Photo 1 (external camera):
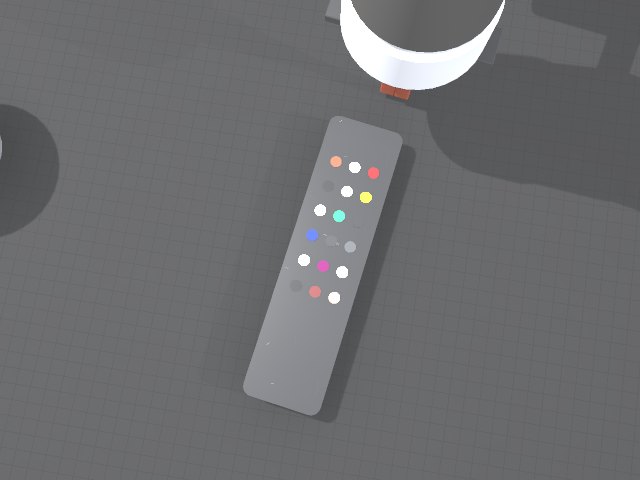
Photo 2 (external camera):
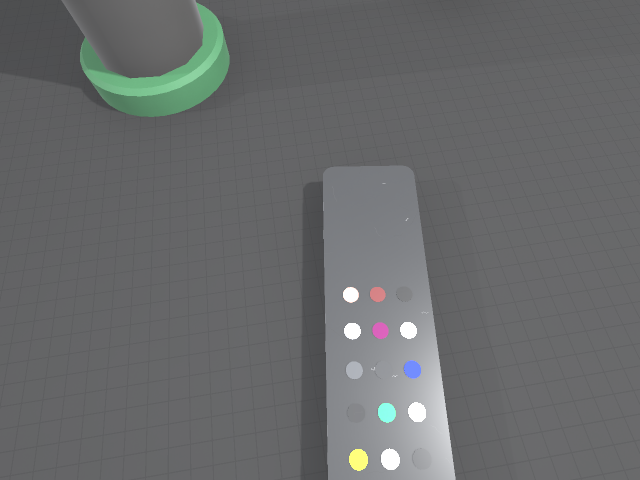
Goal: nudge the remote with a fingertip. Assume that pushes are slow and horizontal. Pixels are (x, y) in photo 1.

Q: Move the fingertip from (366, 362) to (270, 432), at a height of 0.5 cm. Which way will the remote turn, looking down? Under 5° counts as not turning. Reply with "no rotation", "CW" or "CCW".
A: CW
